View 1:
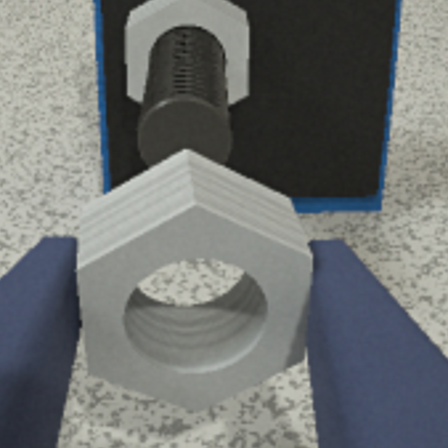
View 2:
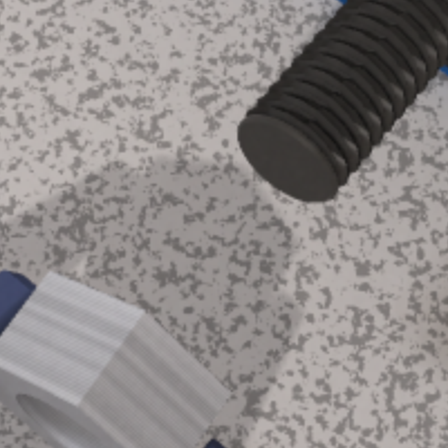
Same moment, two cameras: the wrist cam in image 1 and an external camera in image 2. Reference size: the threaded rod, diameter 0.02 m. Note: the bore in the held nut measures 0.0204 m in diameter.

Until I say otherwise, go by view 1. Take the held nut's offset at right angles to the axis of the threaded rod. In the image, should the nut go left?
Yes
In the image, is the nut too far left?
No
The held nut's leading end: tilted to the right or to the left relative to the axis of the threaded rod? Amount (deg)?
left, 5 deg
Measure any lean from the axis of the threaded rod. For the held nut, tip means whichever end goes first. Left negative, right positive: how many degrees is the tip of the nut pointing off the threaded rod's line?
-5°
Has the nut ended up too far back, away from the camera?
Yes
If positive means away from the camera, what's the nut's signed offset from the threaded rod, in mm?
+1 mm
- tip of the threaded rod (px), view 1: (184, 141)
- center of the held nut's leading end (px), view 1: (187, 253)
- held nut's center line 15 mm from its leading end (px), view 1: (195, 311)
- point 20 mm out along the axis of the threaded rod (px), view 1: (182, 188)
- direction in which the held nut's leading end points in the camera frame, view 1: [-0.12, -0.40, 0.91]
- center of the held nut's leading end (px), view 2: (134, 347)
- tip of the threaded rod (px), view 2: (283, 163)
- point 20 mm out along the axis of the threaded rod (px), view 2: (207, 250)
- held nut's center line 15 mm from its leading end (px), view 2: (79, 425)
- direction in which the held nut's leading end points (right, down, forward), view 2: [0.58, -0.76, 0.28]
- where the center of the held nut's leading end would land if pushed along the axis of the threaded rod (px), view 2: (286, 169)
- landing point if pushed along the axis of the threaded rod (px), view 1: (189, 146)
